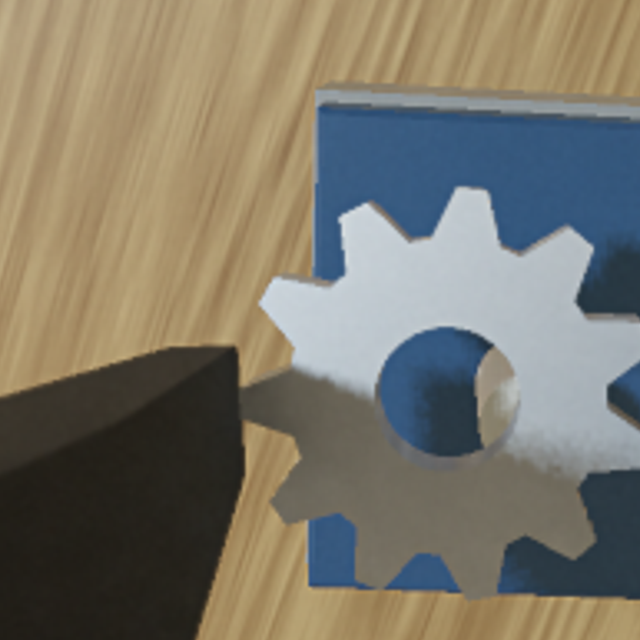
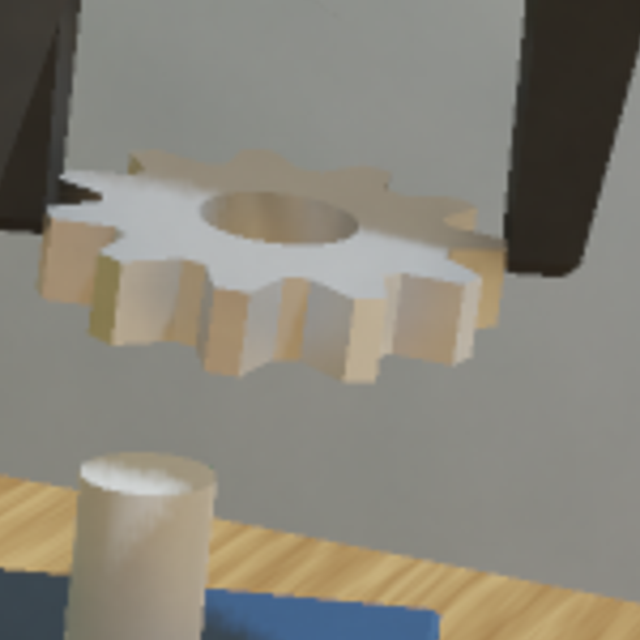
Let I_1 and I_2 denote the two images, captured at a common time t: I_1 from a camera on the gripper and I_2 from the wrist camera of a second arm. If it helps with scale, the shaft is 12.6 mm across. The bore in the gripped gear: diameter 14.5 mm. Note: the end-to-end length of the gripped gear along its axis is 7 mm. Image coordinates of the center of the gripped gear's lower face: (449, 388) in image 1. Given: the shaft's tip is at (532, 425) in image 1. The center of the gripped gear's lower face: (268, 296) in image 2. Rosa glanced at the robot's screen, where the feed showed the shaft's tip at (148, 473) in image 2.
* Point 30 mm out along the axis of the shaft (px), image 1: (549, 506)
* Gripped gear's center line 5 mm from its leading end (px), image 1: (448, 396)
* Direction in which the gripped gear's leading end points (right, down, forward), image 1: [0.00, -0.18, 0.98]
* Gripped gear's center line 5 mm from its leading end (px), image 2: (275, 243)
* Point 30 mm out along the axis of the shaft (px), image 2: (178, 158)
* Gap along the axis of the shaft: 20.2 mm
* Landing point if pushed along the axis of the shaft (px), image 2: (247, 514)
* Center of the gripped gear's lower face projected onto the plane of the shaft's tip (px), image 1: (449, 346)

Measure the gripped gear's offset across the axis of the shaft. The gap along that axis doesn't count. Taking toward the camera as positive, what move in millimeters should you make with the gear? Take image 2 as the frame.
-10.1 mm

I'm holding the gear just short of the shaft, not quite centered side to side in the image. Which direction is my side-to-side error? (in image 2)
Rightward.

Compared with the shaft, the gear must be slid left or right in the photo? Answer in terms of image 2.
Left

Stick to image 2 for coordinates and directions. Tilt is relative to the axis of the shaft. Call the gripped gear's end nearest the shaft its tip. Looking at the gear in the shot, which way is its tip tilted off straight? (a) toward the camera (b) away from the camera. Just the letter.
b

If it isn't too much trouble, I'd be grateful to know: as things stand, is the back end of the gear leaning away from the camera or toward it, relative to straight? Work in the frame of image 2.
Toward
